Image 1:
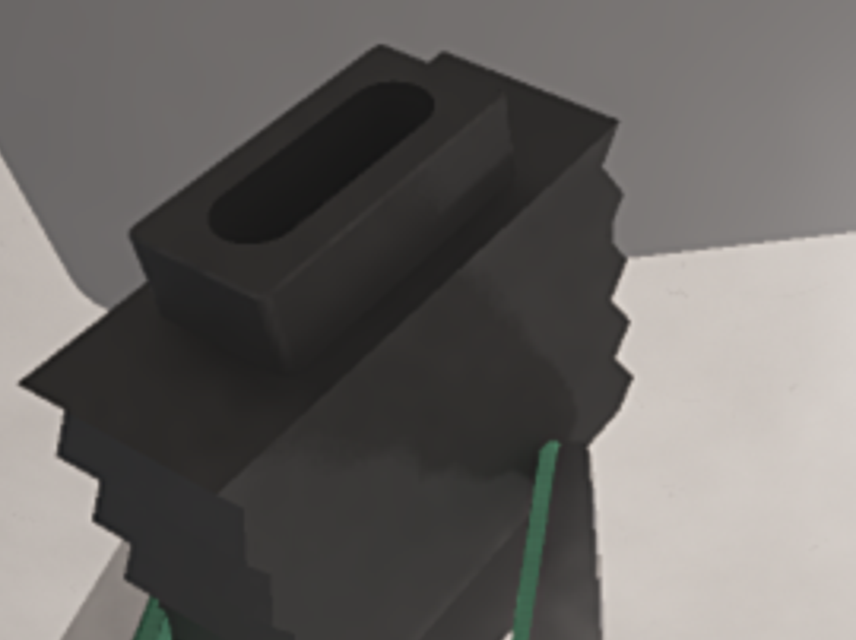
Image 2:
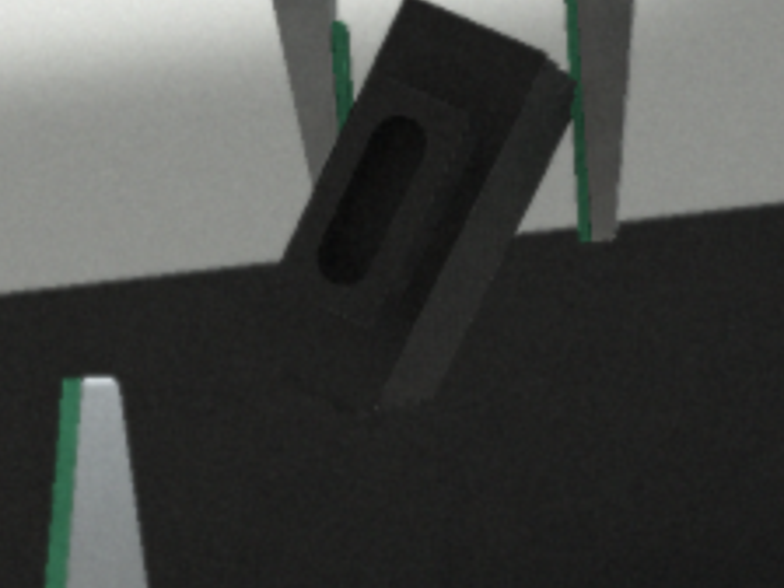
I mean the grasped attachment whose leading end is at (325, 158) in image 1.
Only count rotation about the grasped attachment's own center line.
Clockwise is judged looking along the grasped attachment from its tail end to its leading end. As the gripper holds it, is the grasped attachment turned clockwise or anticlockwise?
Anticlockwise
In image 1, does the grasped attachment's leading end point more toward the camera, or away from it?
Toward
